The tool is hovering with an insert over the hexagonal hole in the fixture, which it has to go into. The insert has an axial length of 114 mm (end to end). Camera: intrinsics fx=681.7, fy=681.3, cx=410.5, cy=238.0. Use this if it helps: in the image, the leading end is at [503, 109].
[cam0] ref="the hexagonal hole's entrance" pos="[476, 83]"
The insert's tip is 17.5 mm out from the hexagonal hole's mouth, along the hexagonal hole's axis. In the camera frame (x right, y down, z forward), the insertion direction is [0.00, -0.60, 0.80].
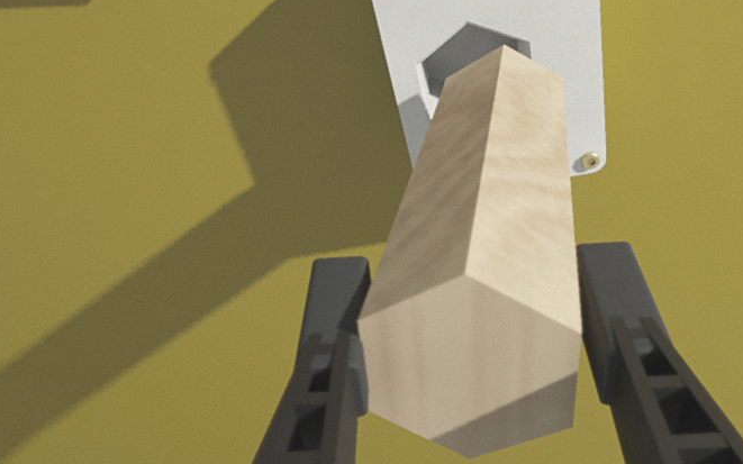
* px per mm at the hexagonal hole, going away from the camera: 2.9
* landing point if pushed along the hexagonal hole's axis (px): [497, 84]
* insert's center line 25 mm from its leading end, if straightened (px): [513, 151]
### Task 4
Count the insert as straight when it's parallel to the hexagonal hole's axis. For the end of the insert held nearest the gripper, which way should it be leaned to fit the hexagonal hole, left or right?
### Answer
right
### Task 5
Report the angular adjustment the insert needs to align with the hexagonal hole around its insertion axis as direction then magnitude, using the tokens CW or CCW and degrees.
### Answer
CCW 7.9
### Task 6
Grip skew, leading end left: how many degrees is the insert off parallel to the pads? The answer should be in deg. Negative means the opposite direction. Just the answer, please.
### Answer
-9.1
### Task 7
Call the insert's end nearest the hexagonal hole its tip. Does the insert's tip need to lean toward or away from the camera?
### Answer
It needs to lean toward the camera.
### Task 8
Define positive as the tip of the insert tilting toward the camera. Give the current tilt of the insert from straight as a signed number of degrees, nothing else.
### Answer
-7.3
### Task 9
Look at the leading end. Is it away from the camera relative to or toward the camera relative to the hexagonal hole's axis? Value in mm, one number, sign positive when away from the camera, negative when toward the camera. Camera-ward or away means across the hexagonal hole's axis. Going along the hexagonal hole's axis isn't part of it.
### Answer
2.0
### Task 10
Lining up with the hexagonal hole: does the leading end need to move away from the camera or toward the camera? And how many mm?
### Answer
toward, 2.0 mm
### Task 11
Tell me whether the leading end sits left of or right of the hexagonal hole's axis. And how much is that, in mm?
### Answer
right, 6.1 mm
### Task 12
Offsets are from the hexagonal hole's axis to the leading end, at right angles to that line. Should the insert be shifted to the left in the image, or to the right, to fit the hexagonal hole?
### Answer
It should be shifted to the left.
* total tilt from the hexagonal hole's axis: 10.7°
